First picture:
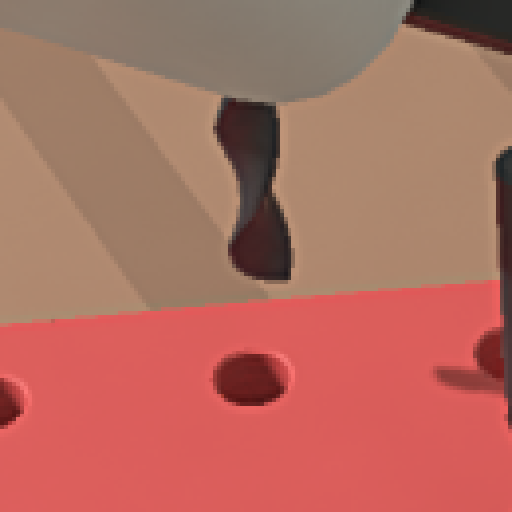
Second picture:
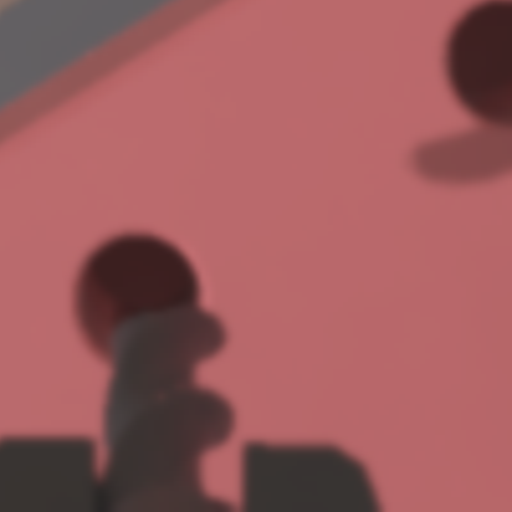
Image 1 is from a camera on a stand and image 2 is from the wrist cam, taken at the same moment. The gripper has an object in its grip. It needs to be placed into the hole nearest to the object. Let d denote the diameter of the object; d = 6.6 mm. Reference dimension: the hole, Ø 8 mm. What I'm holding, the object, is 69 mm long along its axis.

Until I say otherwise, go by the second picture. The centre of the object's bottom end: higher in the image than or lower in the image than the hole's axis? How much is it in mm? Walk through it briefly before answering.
Leading end at x=169, y=339, hole at x=140, y=301
Gap along the axis ≈ 15.3 mm
Pushed straight in, it lands at x=169, y=280
Its miss has a component of 20.8 px toward the top of the picture
Scale that way ≈ 17.02 px/mm
Offset = 20.8 / 17.02 = 1.2 mm
Answer: Higher, 1.2 mm
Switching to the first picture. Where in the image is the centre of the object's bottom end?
x=262, y=269
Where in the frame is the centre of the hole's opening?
x=253, y=377
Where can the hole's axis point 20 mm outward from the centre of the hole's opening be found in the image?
x=236, y=238
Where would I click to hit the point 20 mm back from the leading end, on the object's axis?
x=246, y=122
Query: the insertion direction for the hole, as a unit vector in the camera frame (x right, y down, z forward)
[-0.02, 0.67, 0.74]
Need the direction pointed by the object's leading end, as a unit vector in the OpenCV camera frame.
[-0.02, 0.67, 0.74]
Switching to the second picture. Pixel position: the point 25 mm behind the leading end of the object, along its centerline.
x=169, y=473
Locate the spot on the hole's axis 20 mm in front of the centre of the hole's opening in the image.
x=135, y=384
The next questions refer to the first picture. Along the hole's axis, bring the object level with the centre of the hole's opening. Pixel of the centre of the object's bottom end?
x=273, y=374
